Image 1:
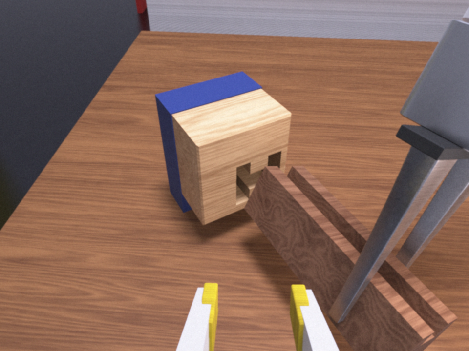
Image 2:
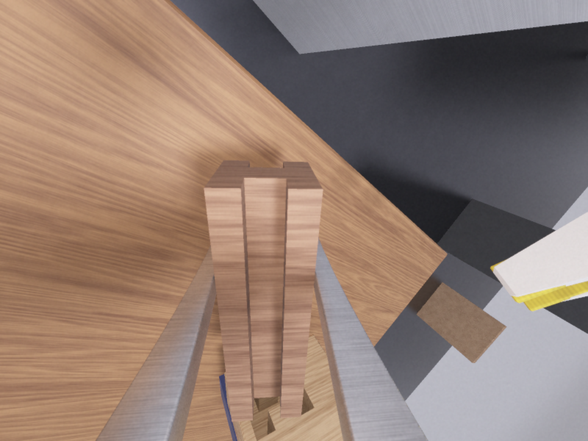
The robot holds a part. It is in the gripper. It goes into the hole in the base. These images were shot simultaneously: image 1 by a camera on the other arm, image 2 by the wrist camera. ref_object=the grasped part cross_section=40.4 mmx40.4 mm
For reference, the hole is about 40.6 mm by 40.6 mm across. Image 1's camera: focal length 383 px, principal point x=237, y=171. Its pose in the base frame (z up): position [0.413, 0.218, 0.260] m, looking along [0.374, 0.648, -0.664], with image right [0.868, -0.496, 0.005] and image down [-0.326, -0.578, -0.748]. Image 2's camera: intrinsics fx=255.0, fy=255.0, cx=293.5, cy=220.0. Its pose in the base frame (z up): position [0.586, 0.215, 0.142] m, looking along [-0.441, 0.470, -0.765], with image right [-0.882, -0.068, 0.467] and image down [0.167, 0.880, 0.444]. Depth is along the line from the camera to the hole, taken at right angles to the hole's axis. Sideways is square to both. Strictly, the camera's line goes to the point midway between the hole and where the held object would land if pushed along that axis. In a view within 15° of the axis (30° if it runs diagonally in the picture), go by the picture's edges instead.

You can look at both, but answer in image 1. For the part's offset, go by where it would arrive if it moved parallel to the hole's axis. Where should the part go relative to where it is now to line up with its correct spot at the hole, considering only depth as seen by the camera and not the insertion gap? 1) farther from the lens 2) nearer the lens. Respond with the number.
2
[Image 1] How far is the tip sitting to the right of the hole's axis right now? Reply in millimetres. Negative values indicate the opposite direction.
4.5
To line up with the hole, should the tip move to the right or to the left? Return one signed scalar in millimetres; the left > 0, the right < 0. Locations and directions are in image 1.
4.5
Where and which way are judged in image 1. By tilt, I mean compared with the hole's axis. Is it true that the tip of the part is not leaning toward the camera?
No
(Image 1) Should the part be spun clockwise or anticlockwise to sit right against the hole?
anticlockwise
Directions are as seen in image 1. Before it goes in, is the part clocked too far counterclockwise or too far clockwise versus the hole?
clockwise
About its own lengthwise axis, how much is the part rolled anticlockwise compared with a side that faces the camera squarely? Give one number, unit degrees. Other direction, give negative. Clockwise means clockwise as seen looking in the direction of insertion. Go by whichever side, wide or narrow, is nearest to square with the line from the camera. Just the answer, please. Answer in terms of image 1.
34.7
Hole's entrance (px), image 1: x=258, y=178
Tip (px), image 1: x=273, y=186
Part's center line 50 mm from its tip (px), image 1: x=313, y=231
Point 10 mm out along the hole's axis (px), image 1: x=265, y=186
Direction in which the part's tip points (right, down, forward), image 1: [-0.50, -0.61, 0.62]
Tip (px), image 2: x=267, y=384
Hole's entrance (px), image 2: x=274, y=392
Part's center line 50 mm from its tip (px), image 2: x=266, y=330
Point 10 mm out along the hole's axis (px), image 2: x=274, y=384
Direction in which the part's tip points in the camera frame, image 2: [-0.04, 0.90, 0.44]
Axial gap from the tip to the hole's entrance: 13.8 mm
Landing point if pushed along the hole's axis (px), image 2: x=266, y=396
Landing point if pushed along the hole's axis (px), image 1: x=264, y=176
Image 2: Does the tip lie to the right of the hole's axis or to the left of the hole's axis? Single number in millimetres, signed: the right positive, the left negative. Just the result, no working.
-4.9
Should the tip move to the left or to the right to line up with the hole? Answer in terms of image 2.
Right
